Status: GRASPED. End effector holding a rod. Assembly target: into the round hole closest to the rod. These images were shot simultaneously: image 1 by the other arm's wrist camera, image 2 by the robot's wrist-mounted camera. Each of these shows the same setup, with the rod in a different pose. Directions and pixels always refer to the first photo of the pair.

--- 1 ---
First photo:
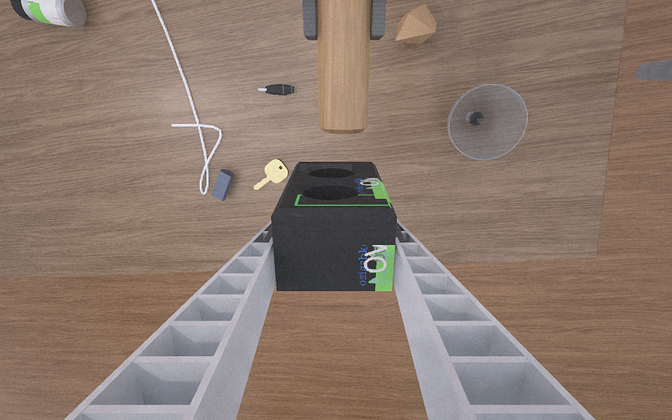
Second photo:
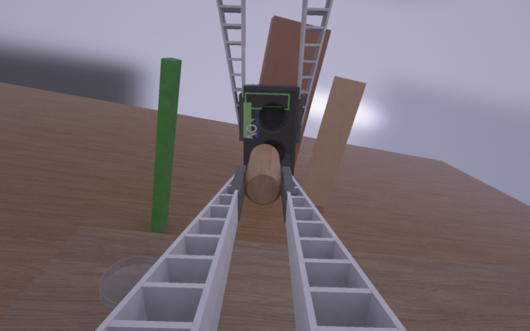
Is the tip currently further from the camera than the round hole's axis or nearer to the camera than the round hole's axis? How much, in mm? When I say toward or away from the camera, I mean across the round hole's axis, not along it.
nearer, 3.2 mm
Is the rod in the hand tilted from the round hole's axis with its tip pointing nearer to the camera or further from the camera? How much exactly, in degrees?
0 deg
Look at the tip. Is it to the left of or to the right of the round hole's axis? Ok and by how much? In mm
right, 5.3 mm
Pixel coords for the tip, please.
(343, 131)
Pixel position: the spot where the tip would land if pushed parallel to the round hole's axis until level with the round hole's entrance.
(342, 172)

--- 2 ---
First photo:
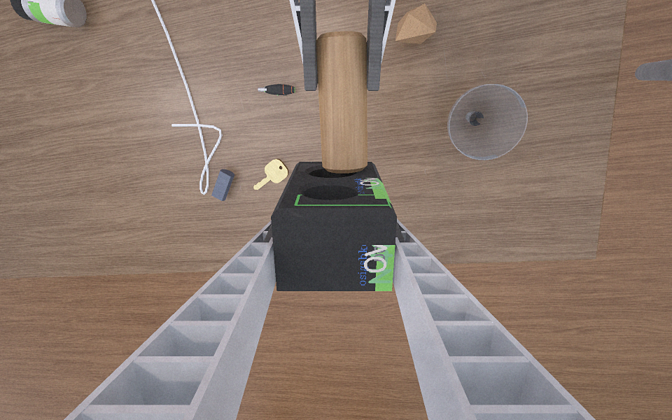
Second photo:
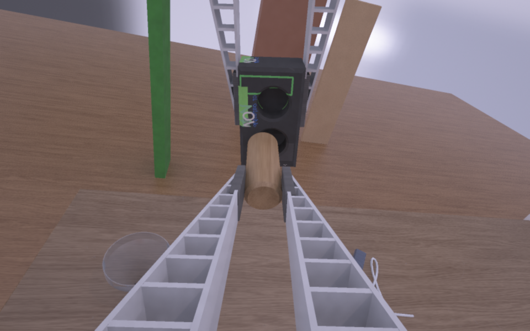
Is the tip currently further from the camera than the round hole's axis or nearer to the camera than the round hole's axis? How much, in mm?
further, 0.3 mm
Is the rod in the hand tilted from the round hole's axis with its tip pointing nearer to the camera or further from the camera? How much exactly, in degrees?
nearer, 2 deg
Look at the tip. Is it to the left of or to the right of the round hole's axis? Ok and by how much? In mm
right, 6.3 mm
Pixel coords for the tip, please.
(345, 169)
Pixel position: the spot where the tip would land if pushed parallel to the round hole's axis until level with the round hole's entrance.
(345, 170)

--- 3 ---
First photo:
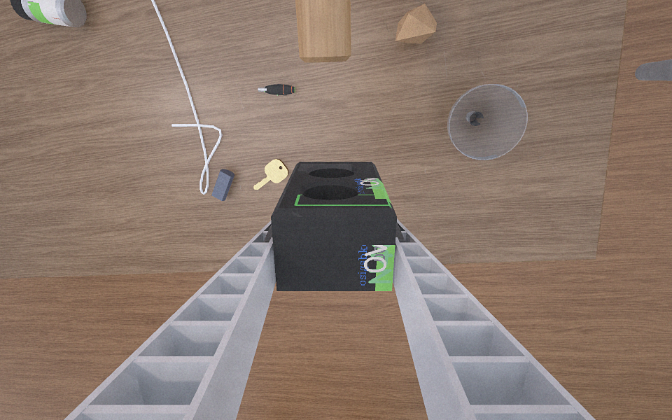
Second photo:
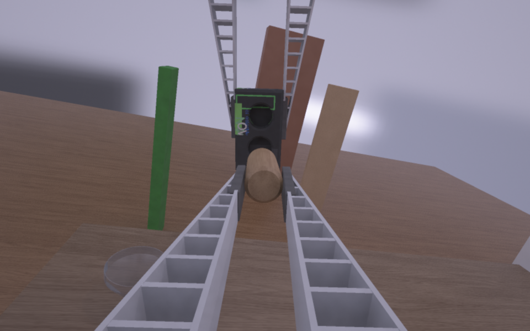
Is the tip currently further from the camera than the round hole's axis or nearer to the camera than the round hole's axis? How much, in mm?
nearer, 2.4 mm
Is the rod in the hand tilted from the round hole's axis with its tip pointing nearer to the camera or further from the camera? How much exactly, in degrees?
further, 4 deg
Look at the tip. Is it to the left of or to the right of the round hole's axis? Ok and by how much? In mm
left, 2.2 mm
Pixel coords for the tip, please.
(325, 61)
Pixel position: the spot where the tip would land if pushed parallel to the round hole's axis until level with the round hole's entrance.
(326, 172)

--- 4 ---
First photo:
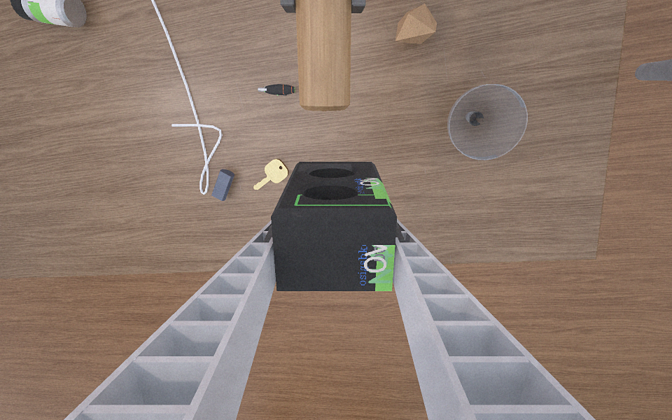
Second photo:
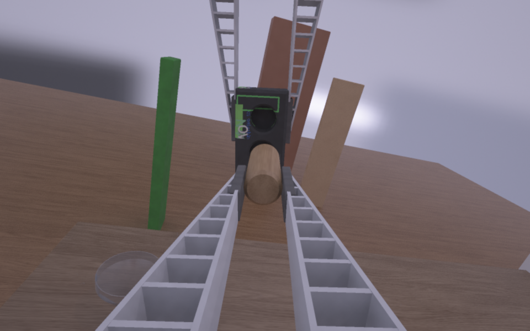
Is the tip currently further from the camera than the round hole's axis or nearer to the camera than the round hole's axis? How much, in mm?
nearer, 6.3 mm
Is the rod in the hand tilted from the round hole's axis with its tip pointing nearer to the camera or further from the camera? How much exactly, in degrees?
0 deg
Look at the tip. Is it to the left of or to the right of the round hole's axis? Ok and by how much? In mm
left, 2.7 mm
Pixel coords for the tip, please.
(324, 109)
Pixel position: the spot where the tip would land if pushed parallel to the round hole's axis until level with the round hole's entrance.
(325, 174)
